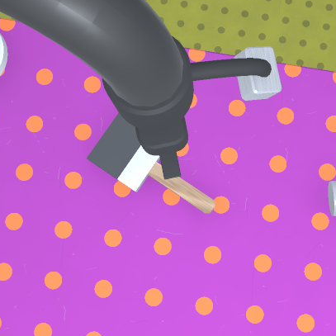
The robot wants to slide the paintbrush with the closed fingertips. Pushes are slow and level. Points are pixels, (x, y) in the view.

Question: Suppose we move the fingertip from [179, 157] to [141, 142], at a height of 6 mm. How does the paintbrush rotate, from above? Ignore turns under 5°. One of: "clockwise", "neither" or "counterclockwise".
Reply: counterclockwise
